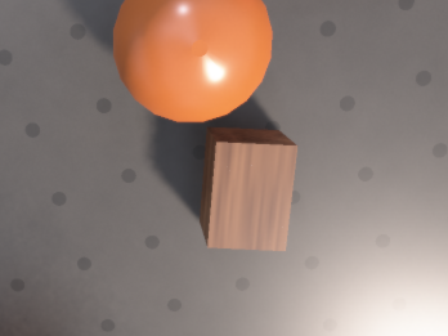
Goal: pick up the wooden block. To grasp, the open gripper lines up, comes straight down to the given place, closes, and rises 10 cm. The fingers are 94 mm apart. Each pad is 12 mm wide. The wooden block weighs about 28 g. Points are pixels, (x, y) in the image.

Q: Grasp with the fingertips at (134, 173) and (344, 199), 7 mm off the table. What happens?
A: It's held firmly, and lifts cleanly.
